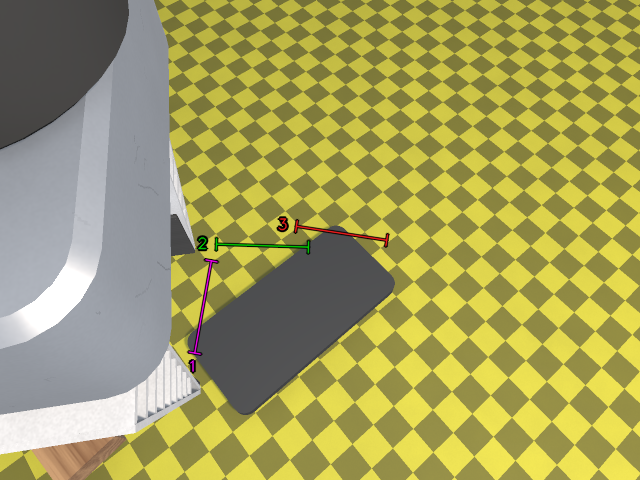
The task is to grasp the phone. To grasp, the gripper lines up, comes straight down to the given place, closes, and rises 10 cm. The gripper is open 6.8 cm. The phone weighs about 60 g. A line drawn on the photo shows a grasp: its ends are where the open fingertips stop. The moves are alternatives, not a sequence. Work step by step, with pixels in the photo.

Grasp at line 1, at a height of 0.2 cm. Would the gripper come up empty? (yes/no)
Open fingertips: (194, 353) and (211, 260)
Way in: a finger hits the phone at (205, 354).
Answer: yes

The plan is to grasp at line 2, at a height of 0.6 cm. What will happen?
Open fingertips: (216, 244) and (308, 247)
Way in: a finger hits the phone at (310, 242).
Answer: A finger hits the phone on the way in.
